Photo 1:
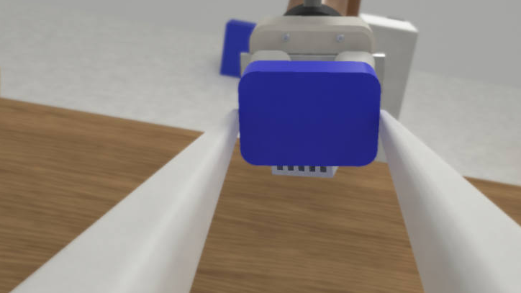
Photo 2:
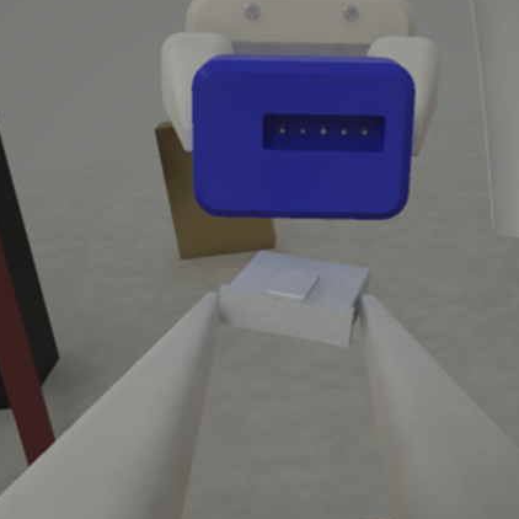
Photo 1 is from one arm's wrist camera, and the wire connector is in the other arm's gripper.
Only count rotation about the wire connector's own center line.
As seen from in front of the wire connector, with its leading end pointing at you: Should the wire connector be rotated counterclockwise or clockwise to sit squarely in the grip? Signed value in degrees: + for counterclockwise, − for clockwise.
-4

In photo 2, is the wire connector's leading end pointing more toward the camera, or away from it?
Away

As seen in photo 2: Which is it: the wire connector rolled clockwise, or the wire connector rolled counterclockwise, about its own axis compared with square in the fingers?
Clockwise

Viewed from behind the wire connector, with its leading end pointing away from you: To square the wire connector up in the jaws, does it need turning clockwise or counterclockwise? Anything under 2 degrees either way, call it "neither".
Counterclockwise

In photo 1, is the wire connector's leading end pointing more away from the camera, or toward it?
Toward
